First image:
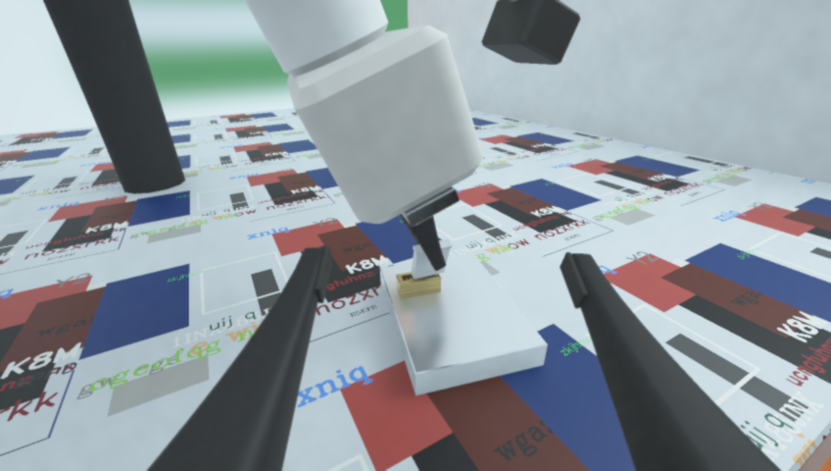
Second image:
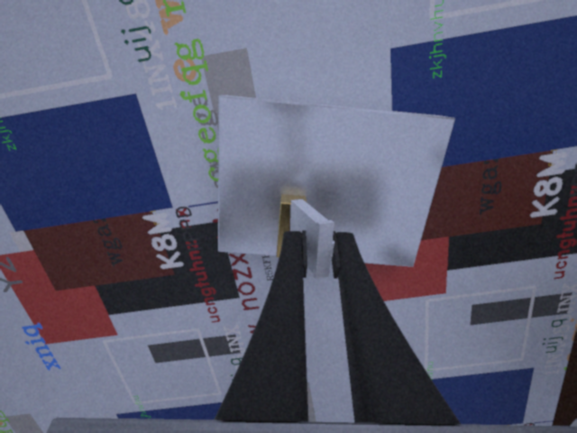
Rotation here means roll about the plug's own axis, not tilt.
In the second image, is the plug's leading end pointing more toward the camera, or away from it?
away
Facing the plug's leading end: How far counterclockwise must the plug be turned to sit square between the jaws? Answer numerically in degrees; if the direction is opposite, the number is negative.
0
